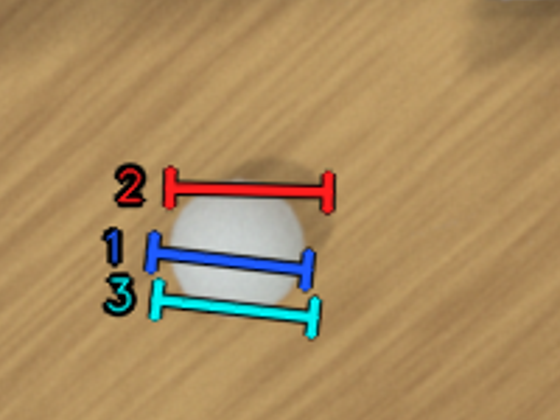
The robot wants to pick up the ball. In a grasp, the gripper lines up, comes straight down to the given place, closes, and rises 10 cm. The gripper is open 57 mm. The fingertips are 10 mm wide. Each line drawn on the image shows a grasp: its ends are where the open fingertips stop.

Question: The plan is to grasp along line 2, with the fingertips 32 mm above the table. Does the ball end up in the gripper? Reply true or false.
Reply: false
